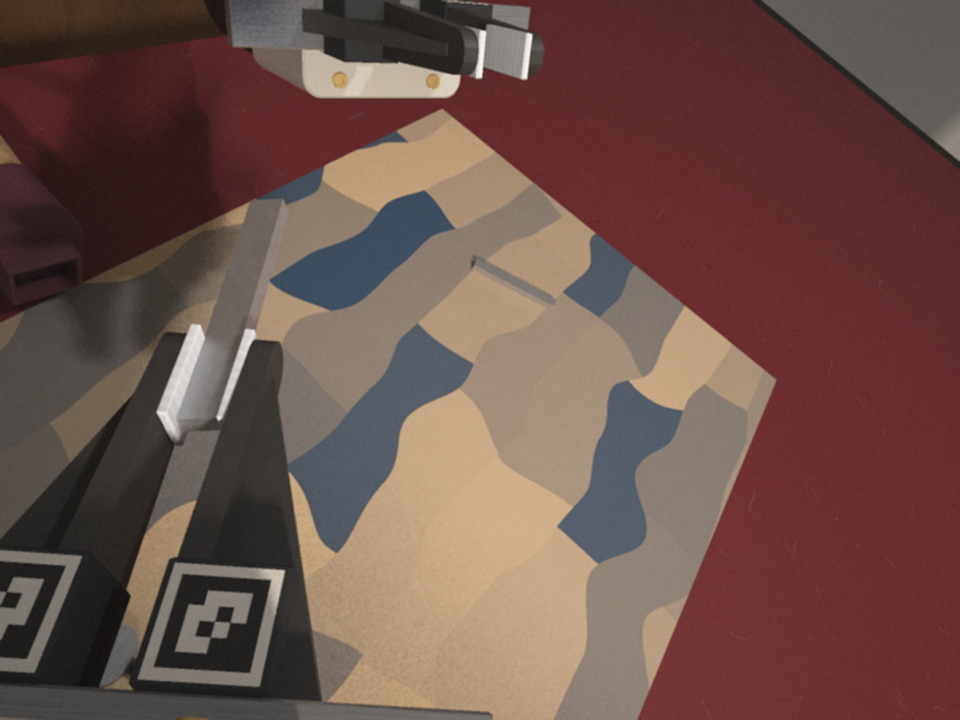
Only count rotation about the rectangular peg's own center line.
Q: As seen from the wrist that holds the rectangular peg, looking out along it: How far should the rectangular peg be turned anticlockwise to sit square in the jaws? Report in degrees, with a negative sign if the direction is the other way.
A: -10
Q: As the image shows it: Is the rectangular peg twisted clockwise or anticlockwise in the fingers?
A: anticlockwise
